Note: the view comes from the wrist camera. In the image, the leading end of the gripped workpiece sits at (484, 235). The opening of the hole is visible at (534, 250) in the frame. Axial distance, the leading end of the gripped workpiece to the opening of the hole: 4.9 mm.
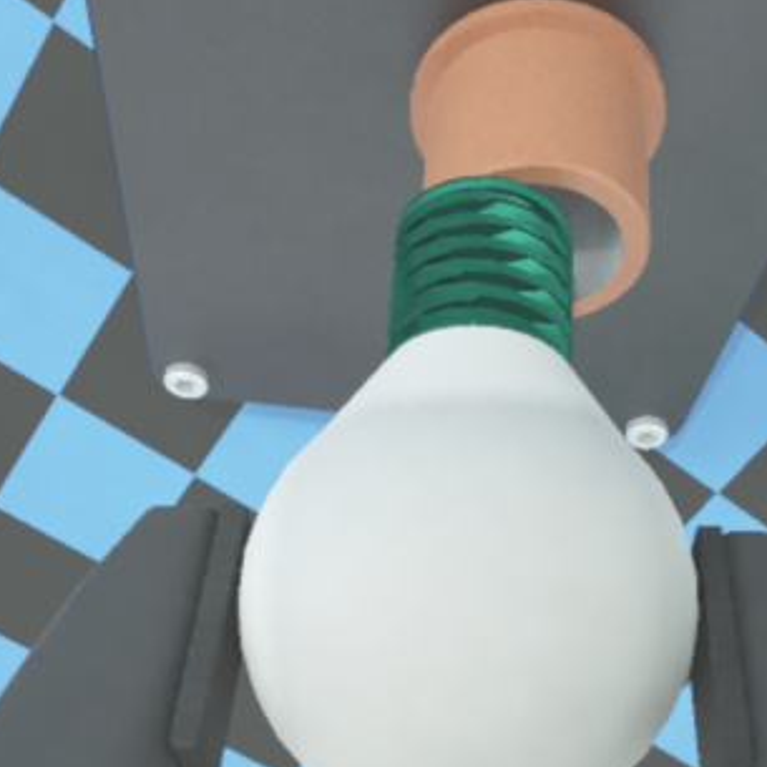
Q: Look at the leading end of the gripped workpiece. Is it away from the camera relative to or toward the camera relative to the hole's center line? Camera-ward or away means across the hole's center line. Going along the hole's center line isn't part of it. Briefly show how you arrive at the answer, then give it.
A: Leading end at (484, 235), hole at (534, 250)
Gap along the axis ≈ 4.9 mm
Pushed straight in, it lands at (486, 196)
Its miss has a component of 53.1 px toward the camera
Scale that way ≈ 7.31 px/mm
Offset = 53.1 / 7.31 = 7.3 mm
Answer: toward

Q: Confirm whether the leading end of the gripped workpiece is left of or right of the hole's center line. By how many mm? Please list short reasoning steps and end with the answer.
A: Leading end at (484, 235), hole at (534, 250)
Gap along the axis ≈ 4.9 mm
Pushed straight in, it lands at (486, 196)
Its miss has a component of 49.6 px left
Scale that way ≈ 10.15 px/mm
Offset = 49.6 / 10.15 = 4.9 mm
Answer: 4.9 mm left

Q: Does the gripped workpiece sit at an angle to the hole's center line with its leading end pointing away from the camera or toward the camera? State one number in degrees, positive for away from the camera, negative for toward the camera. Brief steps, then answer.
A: If it were straight, the gripped workpiece would be seen about 47° from end-on
It's seen about 48° from end-on
Its tail end leans 48 - 47 = 1° away from the camera, so its leading end points toward the camera
Answer: -1
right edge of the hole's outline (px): (623, 253)
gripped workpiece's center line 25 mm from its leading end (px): (475, 464)
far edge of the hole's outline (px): (531, 309)
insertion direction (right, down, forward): [0.03, -0.90, 0.43]
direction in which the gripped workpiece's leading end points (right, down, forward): [0.03, -0.91, 0.41]
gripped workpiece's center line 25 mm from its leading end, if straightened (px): (474, 461)
